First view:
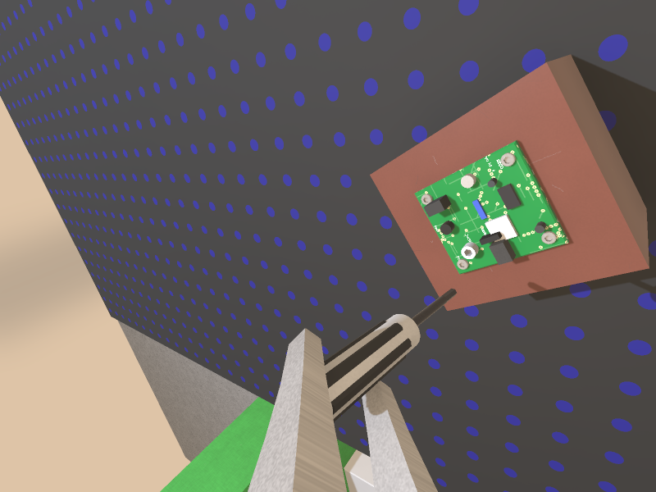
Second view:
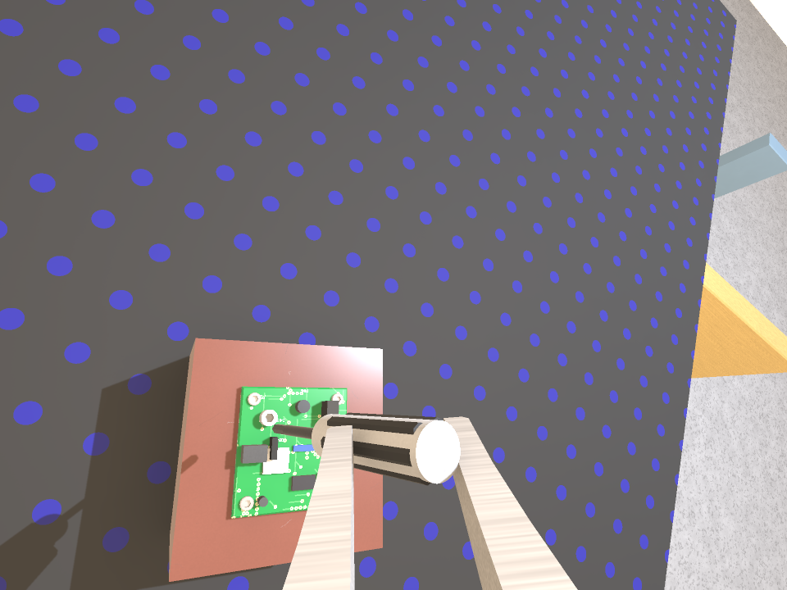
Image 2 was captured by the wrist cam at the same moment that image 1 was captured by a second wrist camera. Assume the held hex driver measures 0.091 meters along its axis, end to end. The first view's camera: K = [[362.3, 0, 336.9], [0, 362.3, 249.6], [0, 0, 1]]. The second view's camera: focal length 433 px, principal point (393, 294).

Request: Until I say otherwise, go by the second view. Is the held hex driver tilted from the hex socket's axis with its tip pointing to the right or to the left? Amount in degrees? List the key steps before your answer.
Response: Tip at (276, 428)
50 mm back along its center line: (346, 438)
If it were straight, that would be at (315, 435)
The difference has a component of 32.4 px to the right
At about 3.51 px/mm, that's 32.4 / 3.51 = 9.2 mm
Its tail end leans asin(9.2 / 50) = 11° that way, so its tip points to the left
Answer: 11 degrees left

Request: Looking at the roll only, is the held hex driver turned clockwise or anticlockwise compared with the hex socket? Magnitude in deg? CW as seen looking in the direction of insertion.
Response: Can't tell exactly from this view: probably between 23 degrees clockwise and 7 degrees anticlockwise. A closer look or another angle would help.

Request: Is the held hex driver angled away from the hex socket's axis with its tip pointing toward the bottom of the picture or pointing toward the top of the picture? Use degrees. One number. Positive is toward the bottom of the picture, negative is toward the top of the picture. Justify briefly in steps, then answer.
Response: Tip at (276, 428)
50 mm back along its center line: (346, 438)
If it were straight, that would be at (315, 435)
The difference has a component of 4.1 px toward the bottom of the picture
At about 3.85 px/mm, that's 4.1 / 3.85 = 1.1 mm
Its tail end leans asin(1.1 / 50) = 1° that way, so its tip points toward the top of the picture
Answer: -1

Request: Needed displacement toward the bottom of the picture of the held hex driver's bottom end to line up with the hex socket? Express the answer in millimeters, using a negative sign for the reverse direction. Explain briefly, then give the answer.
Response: Tip at (276, 428), hex socket at (269, 417)
Gap along the axis ≈ 33.9 mm
Pushed straight in, it lands at (260, 425)
Its miss has a component of 7.7 px toward the bottom of the picture
Scale that way ≈ 2.38 px/mm
Offset = 7.7 / 2.38 = 3.2 mm
Answer: -3.2

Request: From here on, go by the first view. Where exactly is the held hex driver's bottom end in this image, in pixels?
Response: (453, 291)

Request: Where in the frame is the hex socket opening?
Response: (468, 252)

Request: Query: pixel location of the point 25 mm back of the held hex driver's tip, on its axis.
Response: (425, 313)

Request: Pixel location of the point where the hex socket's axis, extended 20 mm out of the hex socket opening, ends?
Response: (453, 271)

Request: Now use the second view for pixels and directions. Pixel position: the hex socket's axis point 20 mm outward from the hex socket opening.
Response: (279, 418)

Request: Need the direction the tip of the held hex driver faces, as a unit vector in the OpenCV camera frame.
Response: [-0.60, 0.18, 0.78]

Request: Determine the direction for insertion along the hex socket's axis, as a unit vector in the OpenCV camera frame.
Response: [-0.44, 0.23, 0.87]

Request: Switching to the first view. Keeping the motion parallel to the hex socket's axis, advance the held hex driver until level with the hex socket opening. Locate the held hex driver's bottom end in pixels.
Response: (477, 257)

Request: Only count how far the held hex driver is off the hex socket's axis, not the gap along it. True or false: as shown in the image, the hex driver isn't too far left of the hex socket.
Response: True

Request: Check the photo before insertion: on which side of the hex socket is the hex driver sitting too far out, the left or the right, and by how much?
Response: The right, 5.0 mm
